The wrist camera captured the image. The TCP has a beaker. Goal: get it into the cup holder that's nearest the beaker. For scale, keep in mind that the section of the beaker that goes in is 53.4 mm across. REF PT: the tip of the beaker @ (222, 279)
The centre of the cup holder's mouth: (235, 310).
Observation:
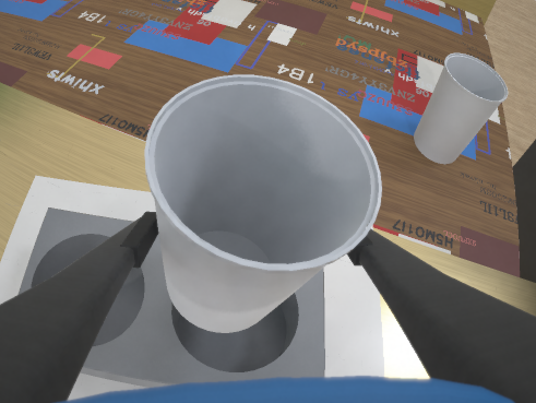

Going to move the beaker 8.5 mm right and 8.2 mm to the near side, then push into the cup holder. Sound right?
No. Tilt the beaker's upper end 6° left, pivoting on its tip. Then make that move, and slide it straight in.
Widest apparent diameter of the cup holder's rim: 127 px
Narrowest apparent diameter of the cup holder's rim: 118 px
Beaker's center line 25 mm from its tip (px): (230, 258)
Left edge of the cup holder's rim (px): (172, 301)
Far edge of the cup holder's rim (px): (242, 253)
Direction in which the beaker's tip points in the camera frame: [-0.22, 0.63, 0.75]
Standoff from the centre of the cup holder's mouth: 22.4 mm
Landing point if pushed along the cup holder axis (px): (221, 293)
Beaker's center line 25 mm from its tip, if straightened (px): (223, 258)
